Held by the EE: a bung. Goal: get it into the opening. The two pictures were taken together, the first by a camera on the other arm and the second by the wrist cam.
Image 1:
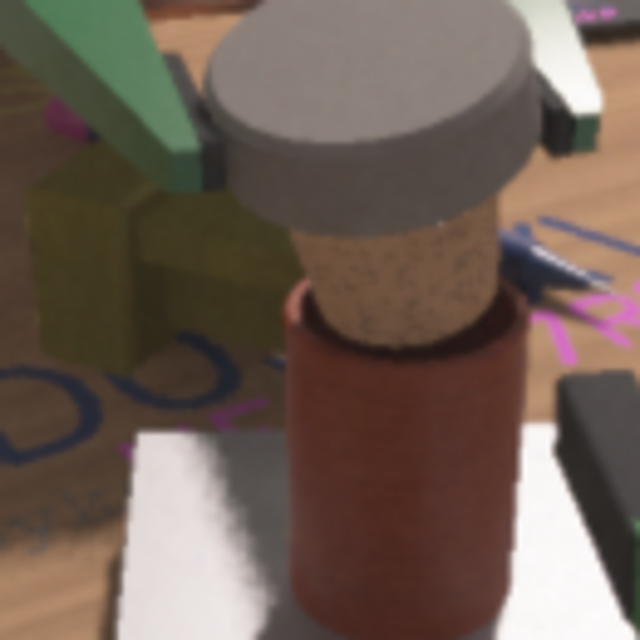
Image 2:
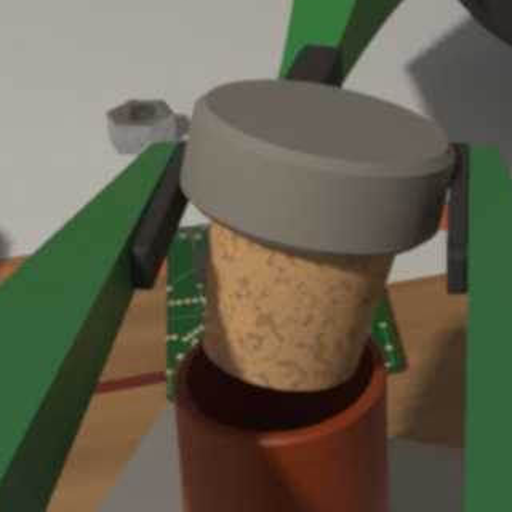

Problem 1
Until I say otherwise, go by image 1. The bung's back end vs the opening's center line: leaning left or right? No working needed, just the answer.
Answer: Left

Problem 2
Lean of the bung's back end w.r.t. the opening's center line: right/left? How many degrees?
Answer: Left, 8°

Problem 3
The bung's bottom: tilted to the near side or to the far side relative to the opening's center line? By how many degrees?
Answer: Far side, 14°
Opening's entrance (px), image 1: (407,306)
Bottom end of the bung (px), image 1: (407,283)
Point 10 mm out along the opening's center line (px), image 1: (409,209)
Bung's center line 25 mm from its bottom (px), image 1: (366,60)
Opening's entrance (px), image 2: (280,369)
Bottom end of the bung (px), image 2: (280,349)
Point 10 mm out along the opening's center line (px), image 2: (276,289)
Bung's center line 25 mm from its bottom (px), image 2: (325,129)
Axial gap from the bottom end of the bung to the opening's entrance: 2.5 mm
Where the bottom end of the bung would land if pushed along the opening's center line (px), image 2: (281,369)
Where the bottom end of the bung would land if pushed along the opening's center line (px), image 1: (406,306)
